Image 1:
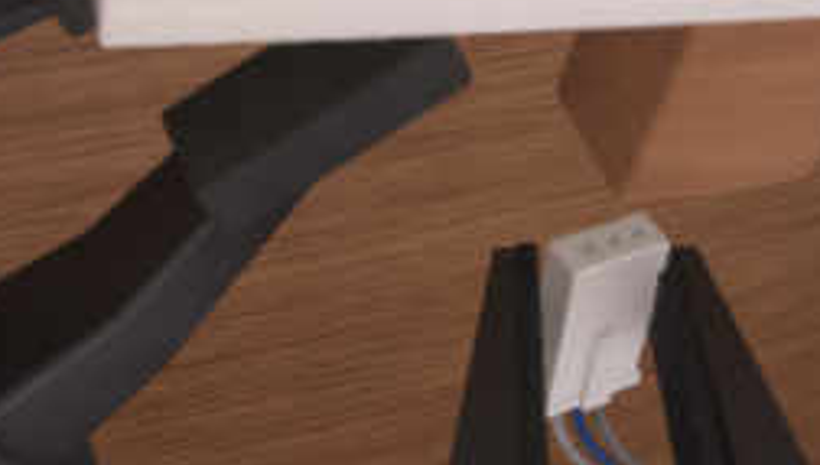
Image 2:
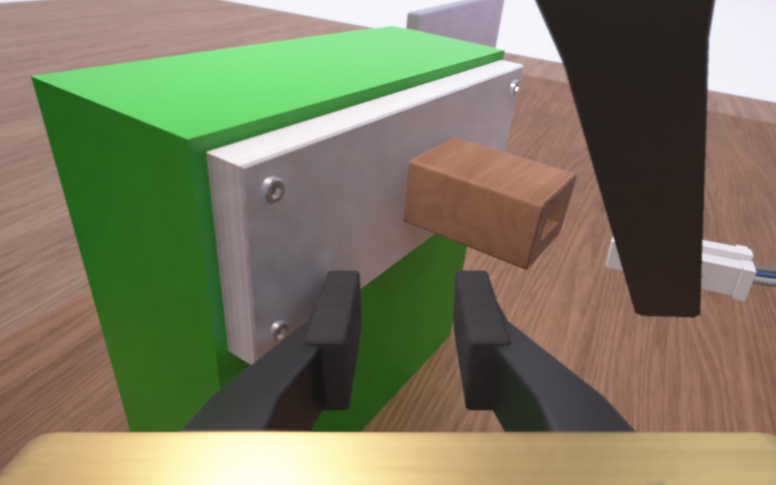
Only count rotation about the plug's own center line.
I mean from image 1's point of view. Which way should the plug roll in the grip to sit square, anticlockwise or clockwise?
Clockwise
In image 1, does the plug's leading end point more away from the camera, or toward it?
Toward
